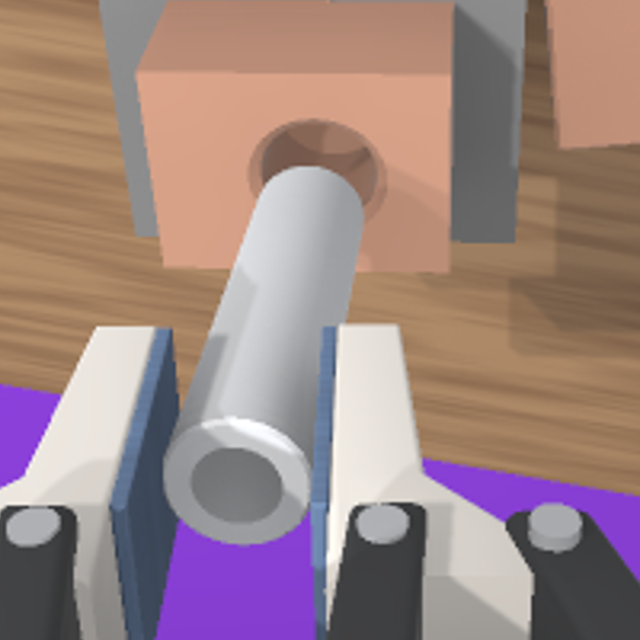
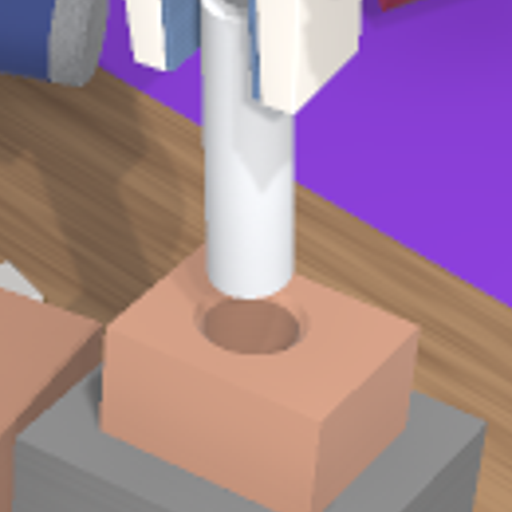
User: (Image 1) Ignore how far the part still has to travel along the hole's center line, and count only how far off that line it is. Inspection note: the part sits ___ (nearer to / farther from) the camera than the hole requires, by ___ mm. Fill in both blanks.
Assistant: Nearer to, 2.1 mm
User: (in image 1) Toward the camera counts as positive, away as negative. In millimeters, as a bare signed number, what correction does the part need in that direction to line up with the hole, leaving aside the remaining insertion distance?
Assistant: -2.1
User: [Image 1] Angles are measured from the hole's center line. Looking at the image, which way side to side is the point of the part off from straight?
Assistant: Right
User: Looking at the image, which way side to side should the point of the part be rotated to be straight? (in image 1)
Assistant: Left
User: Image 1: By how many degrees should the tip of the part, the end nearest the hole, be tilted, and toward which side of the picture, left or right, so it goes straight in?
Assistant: 2° to the left
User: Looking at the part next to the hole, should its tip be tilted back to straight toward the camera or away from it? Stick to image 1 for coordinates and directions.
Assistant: Its tip should be tilted back toward the camera.
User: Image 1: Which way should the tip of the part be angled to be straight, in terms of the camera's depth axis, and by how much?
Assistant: Toward the camera, 9°
